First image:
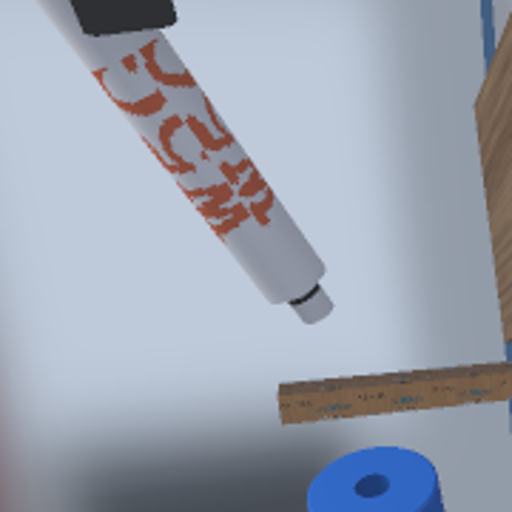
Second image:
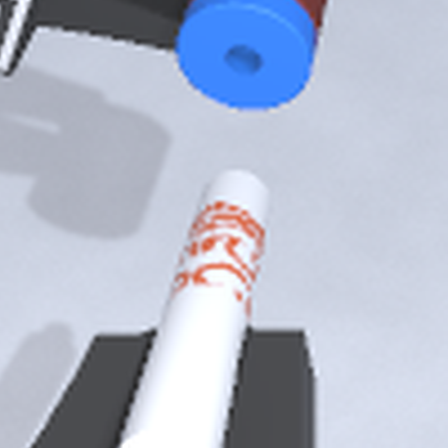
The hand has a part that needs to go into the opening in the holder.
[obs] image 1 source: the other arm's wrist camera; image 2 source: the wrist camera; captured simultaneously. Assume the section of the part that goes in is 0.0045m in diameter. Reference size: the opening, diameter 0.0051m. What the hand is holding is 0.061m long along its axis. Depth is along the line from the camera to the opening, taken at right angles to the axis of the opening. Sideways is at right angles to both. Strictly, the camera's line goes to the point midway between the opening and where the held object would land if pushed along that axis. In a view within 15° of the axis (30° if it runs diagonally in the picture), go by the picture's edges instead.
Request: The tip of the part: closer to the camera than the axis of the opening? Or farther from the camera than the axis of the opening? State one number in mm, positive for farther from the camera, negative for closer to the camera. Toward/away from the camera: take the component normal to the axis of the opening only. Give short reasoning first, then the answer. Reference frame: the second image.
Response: The second image: leading end at (240, 186), opening at (243, 60)
The first image: leading end at (318, 313), opening at (372, 485)
Let g be the gap along the axis, d the offset away from the second image's camera, and s the offset to the right in the second image
s ≈ 4.0 mm
In the second image it looks 15.2 mm out along the axis: 0.63 g + 0.78 d - 0.01 s = 15.2
In the first image it looks 23.2 mm out along the axis: 0.77 g - 0.16 d + 0.62 s = 23.2
Solving: g = 26.5 mm, d = -1.9 mm
Answer: -1.9
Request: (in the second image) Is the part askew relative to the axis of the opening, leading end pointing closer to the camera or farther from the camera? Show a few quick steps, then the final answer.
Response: If it were straight, the part would be seen about 44° from end-on
It's seen about 24° from end-on
Its back end leans 44 - 24 = 20° closer to the camera, so its leading end points farther from the camera
Answer: farther
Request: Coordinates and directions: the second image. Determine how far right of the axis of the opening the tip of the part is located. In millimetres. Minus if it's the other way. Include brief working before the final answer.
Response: Leading end at (240, 186), opening at (243, 60)
Gap along the axis ≈ 26.7 mm
Pushed straight in, it lands at (274, 57)
Its miss has a component of 29.3 px right
Scale that way ≈ 7.37 px/mm
Offset = 29.3 / 7.37 = 4.0 mm
Answer: 4.0
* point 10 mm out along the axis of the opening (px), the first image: (358, 432)
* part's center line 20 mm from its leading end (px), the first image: (217, 176)
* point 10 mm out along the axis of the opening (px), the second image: (230, 105)
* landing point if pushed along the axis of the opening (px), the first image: (361, 469)
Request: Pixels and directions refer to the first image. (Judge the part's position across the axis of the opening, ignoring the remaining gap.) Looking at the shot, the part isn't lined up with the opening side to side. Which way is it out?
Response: Left
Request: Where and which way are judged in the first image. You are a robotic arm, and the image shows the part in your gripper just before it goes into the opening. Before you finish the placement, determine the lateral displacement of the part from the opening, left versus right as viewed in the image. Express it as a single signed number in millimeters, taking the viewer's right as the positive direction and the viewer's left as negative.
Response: -0.9 mm
